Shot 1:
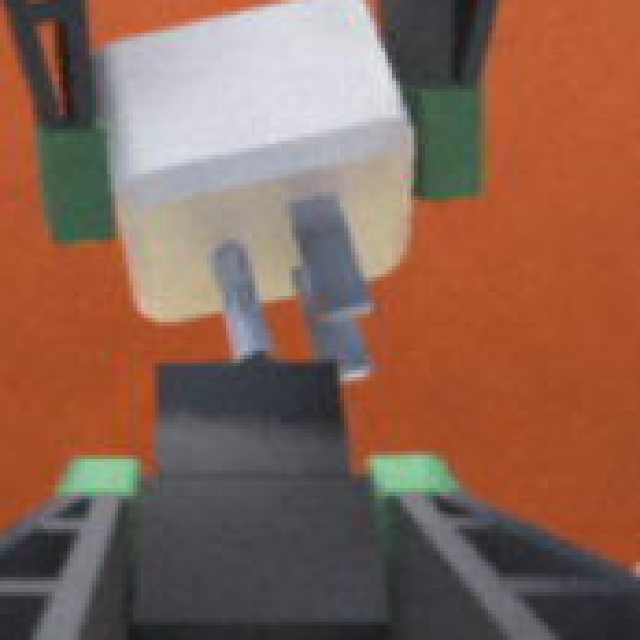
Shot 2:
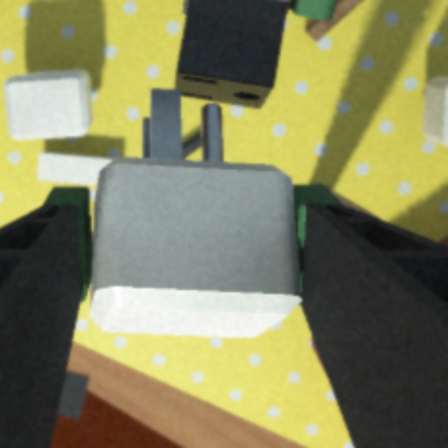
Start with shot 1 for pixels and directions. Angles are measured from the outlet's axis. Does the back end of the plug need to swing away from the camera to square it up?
Yes
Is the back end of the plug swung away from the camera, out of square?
No
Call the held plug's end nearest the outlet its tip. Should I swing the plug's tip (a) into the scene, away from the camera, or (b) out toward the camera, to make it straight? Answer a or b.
b
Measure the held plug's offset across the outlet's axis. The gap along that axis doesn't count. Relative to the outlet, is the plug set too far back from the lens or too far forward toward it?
Too far forward toward the lens, 4.1 mm.
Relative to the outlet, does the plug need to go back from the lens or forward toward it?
Back from the lens, 4.1 mm.
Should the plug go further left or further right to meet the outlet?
left
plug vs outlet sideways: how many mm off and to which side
7.8 mm, right
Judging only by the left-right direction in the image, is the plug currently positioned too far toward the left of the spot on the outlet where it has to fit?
No
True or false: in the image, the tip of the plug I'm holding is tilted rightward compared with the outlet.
True
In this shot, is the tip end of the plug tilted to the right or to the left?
It's tilted to the right.
